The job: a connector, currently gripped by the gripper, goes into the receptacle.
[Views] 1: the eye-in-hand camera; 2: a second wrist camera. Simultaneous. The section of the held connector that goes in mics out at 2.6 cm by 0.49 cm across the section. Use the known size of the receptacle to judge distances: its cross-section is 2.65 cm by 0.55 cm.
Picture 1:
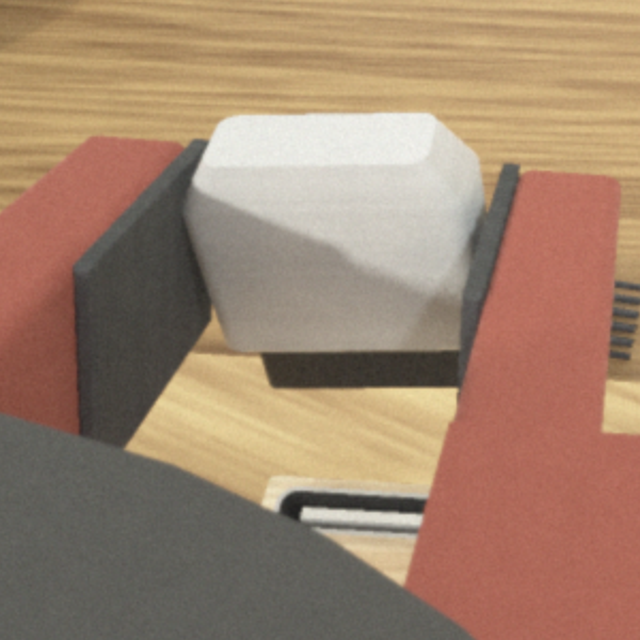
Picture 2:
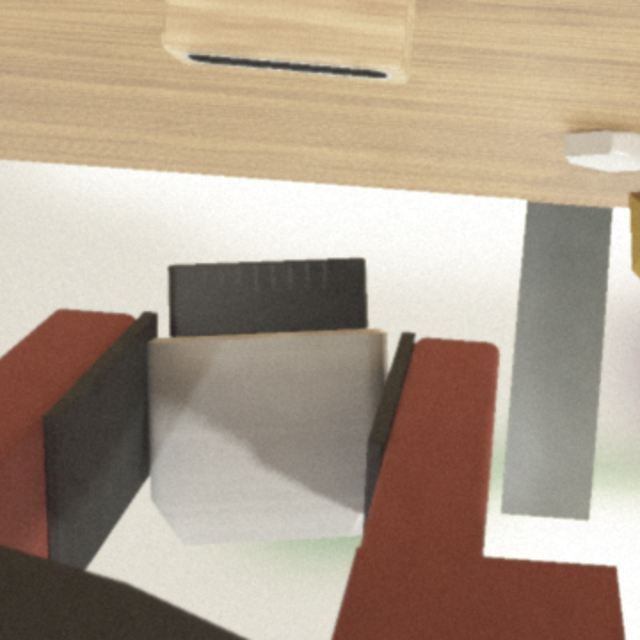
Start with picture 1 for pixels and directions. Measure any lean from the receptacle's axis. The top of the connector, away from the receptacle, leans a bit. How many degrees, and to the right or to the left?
7° to the left
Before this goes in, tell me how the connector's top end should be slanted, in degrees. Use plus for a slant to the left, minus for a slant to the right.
-7°
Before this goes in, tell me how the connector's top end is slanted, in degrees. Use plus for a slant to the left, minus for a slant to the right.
+7°
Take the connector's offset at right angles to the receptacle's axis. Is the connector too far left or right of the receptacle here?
right
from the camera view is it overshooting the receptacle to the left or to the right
to the right
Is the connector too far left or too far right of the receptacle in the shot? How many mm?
Right, 1 mm
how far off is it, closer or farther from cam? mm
farther, 1 mm
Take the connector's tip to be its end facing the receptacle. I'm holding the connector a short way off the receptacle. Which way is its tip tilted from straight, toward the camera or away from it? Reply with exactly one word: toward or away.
toward
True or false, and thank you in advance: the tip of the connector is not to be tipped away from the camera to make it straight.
False
